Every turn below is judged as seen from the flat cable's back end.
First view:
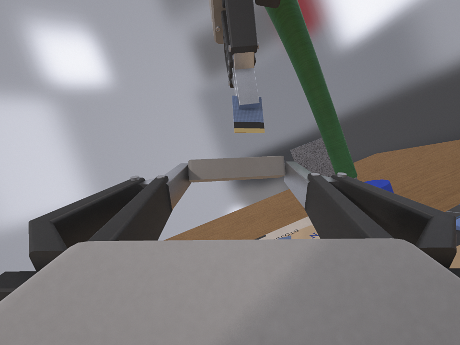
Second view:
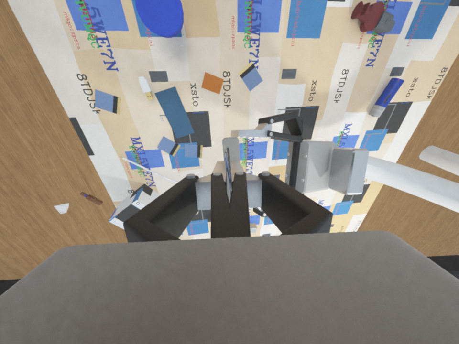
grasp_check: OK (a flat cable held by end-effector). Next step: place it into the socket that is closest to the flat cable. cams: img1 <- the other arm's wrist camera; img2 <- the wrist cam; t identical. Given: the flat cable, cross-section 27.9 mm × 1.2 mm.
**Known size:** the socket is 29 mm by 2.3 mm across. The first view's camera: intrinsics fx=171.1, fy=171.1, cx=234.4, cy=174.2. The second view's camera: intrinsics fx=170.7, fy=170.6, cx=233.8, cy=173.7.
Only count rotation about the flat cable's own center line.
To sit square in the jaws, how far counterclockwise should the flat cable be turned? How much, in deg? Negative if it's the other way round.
-8
